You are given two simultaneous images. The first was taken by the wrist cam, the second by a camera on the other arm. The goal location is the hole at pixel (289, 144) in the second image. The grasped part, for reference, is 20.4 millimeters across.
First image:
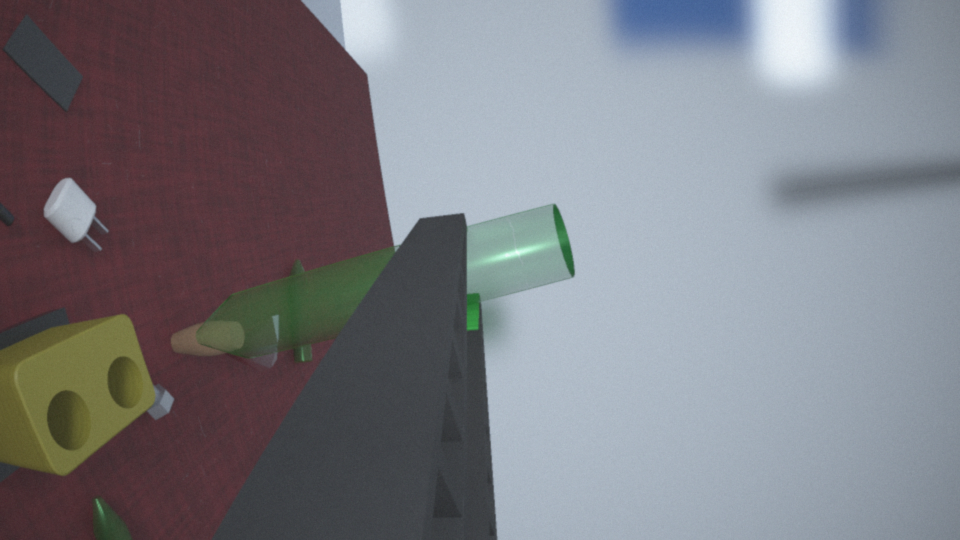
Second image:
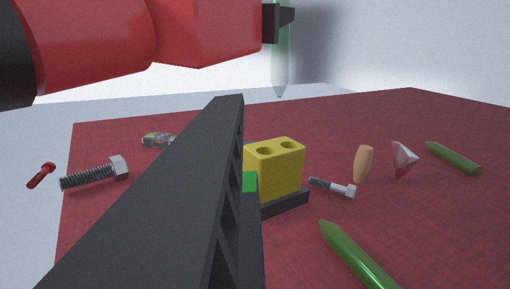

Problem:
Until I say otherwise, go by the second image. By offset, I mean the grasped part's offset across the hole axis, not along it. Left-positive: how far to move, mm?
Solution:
-16 mm
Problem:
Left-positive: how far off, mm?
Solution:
16 mm
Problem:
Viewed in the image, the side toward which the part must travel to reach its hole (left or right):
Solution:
Right
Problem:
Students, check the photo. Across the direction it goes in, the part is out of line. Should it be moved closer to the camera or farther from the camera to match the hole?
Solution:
Closer
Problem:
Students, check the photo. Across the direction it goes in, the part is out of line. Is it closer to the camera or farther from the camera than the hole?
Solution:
Farther
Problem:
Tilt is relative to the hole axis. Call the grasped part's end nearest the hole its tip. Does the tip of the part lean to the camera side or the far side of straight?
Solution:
It leans to the camera side, by 4°.
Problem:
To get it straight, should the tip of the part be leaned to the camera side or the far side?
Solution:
Lean it 4° to the far side.
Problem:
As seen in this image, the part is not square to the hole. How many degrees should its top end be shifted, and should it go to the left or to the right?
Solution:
4 degrees, to the right
